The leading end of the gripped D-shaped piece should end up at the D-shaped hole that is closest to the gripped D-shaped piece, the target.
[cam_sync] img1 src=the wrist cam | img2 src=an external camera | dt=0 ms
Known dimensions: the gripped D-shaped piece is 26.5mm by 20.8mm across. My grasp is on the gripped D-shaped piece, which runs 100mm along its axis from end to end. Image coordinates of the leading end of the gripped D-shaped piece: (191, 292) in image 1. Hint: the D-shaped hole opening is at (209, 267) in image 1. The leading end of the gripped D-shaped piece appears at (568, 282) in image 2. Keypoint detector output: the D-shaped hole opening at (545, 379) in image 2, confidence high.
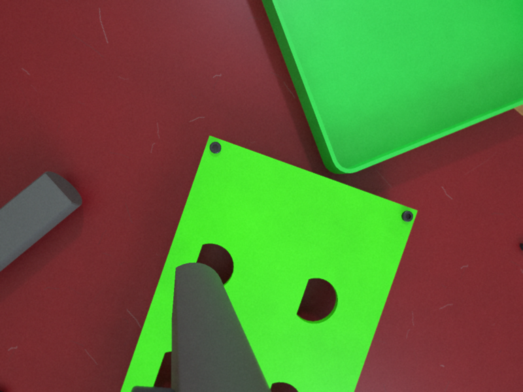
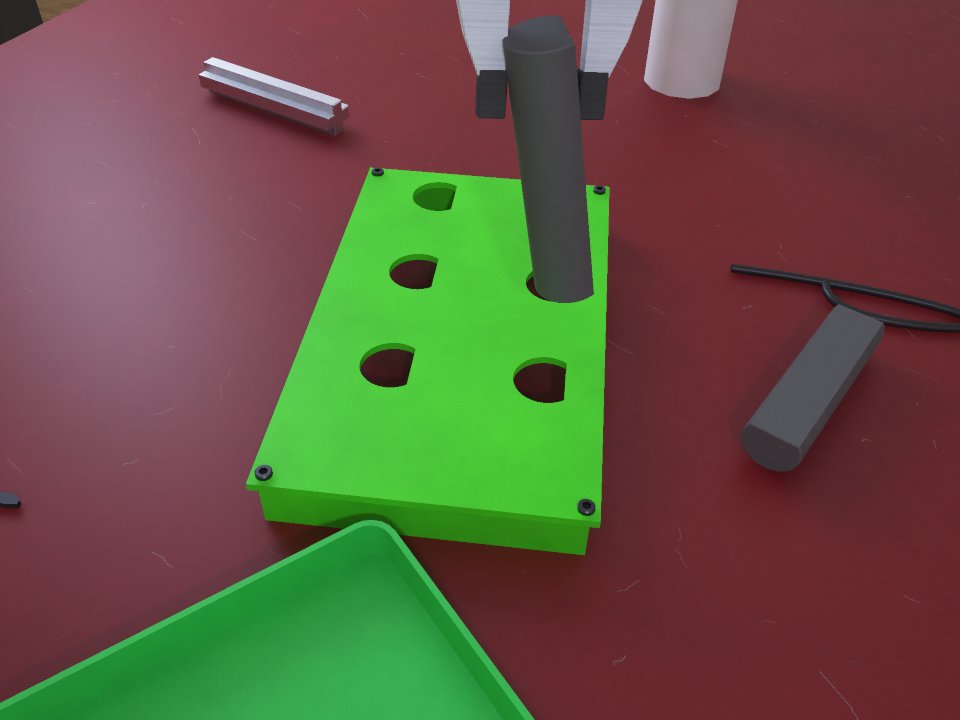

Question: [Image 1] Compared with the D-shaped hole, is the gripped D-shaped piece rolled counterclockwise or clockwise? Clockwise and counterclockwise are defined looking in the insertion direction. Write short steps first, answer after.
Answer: Across its tip, its midline runs from (168, 292) to (214, 292)
Matched to the D-shaped hole, that would run from (169, 287) to (213, 298)
So it's rolled about 14° counterclockwise
So: Counterclockwise
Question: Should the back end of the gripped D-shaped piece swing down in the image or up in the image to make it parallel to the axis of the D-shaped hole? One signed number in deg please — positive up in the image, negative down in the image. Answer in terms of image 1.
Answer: 2
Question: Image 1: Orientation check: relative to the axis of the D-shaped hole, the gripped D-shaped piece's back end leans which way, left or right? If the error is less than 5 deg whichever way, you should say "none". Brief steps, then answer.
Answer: Tip at (191, 292)
50 mm back along its center line: (201, 353)
If it were straight, that would be at (172, 351)
The difference has a component of 29.1 px right
At about 3.64 px/mm, that's 29.1 / 3.64 = 8.0 mm
Its back end leans asin(8.0 / 50) = 9° that way, so its tip points left
So: Right
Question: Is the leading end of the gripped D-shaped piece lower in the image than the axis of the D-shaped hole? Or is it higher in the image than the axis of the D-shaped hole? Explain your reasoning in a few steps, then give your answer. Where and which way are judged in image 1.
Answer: Tip at (191, 292), D-shaped hole at (209, 267)
Gap along the axis ≈ 54.6 mm
Pushed straight in, it lands at (202, 262)
Its miss has a component of 4.9 px up in the image
Scale that way ≈ 1.69 px/mm
Offset = 4.9 / 1.69 = 2.9 mm
So: Higher
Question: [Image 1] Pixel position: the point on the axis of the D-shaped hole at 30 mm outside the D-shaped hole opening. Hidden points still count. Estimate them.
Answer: (206, 282)
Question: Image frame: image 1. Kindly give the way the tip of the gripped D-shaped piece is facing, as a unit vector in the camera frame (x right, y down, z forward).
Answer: [-0.25, -0.07, 0.96]
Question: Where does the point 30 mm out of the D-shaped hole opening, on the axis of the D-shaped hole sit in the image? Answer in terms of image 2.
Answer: (550, 326)
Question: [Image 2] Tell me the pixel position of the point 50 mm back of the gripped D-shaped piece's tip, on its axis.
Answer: (557, 170)
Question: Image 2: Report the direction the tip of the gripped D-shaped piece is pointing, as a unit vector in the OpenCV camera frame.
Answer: [0.14, 0.72, 0.68]
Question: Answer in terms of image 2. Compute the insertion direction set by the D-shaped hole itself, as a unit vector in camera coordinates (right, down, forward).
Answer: [-0.02, 0.73, 0.68]
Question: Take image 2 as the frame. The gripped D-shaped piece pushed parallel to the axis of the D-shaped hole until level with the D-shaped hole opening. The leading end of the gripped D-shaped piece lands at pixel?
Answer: (557, 382)
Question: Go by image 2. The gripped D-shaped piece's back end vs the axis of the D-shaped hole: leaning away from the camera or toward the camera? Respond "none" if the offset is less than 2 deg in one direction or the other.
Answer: none
